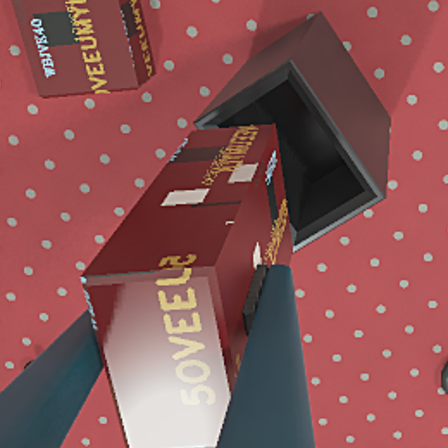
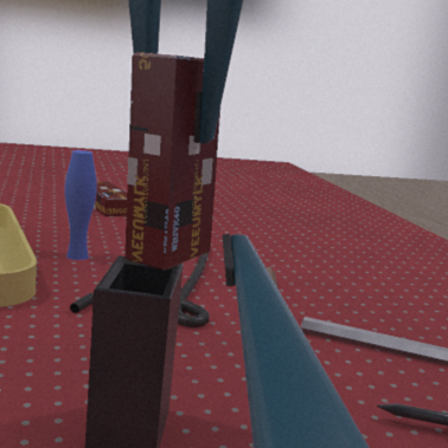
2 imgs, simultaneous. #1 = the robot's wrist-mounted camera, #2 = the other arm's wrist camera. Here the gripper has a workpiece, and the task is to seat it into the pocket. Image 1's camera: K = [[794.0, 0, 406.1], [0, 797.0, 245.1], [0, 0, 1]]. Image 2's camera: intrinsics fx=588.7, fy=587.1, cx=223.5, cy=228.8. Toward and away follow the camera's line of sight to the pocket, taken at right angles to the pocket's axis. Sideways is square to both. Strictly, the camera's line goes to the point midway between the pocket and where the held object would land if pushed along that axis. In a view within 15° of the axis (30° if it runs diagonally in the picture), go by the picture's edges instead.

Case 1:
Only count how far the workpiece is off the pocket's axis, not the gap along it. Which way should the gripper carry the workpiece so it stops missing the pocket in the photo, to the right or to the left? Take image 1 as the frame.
It should carry it to the right.
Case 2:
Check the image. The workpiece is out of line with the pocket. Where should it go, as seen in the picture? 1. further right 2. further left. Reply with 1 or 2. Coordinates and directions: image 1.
1
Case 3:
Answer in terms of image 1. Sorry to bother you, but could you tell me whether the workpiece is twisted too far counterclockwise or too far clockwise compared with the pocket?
Clockwise
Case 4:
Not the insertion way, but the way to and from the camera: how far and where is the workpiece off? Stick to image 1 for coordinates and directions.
7 mm too far from the camera
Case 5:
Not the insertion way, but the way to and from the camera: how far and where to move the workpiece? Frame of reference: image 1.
7 mm closer to the camera
